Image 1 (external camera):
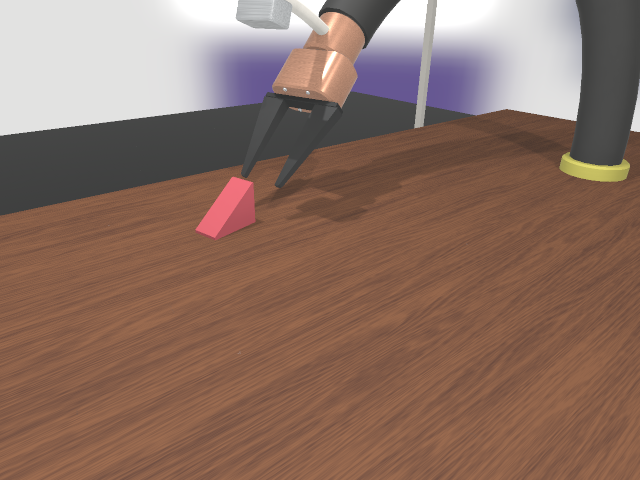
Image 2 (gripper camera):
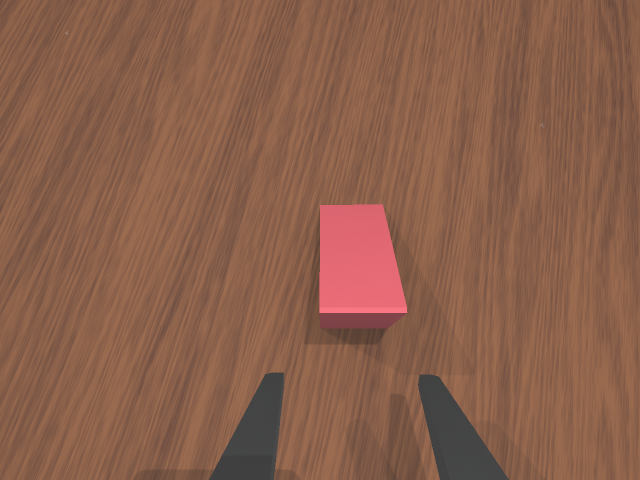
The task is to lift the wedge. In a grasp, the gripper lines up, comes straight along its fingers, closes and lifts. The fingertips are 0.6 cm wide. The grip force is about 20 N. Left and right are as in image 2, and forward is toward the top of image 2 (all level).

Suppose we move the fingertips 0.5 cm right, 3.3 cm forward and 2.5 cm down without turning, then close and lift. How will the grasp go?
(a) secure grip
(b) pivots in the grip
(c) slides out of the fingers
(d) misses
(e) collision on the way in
a

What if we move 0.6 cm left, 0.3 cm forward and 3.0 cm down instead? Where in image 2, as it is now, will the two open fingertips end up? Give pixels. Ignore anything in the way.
(276, 369) and (389, 371)

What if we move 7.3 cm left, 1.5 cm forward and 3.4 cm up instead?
(20, 321) and (184, 323)

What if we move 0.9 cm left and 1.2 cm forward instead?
(259, 342) and (390, 343)

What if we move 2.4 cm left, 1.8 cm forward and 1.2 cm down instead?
(225, 328) and (345, 330)

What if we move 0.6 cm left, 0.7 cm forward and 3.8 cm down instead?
(277, 360) and (384, 361)
